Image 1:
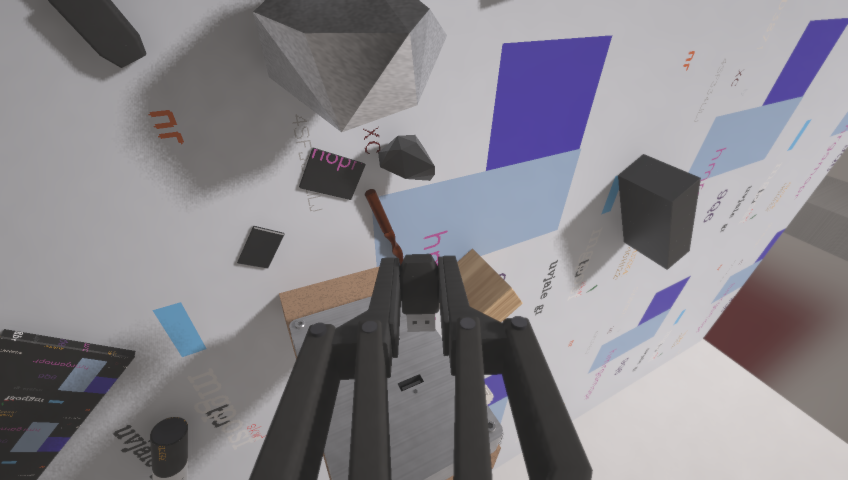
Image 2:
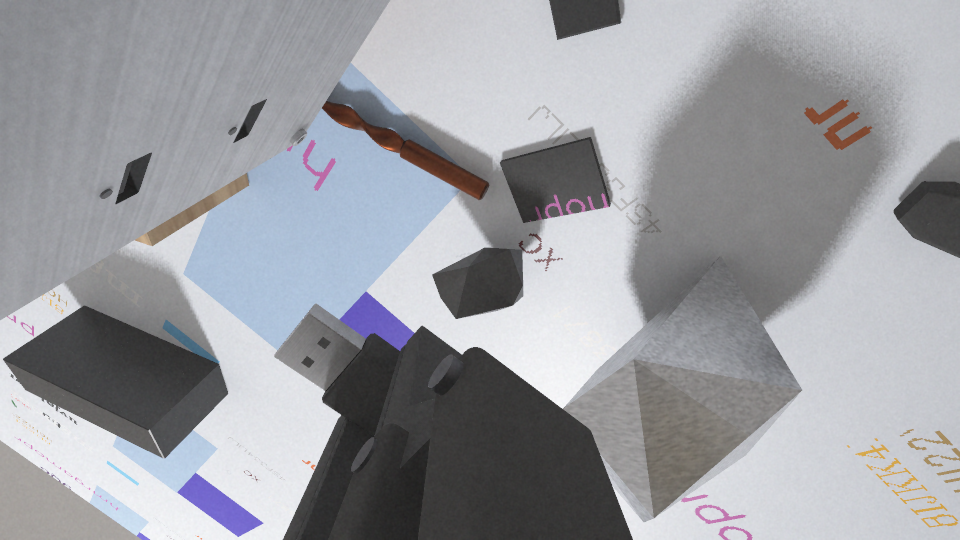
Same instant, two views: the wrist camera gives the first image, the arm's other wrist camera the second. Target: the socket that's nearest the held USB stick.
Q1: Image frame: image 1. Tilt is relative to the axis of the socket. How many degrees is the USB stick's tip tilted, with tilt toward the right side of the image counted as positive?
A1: 6°
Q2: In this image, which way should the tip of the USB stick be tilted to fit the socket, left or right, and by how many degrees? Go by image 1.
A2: Left, 6 degrees
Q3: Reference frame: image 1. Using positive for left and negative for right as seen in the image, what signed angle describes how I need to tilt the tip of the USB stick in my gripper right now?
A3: 6°
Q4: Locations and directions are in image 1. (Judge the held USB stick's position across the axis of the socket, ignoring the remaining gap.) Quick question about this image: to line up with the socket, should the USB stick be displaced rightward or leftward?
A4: It should be displaced leftward.
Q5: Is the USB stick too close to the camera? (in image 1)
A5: No.
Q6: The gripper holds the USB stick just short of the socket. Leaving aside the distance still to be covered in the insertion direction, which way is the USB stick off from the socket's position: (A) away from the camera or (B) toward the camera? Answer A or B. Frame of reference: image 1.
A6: A
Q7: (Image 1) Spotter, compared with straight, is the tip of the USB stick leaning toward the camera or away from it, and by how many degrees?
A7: Toward the camera, 3°
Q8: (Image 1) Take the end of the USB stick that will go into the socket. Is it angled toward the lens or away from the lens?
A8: Toward the lens
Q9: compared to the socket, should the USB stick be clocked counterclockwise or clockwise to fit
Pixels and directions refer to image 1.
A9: counterclockwise
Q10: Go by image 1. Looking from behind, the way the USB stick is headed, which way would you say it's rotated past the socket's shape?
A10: Clockwise.
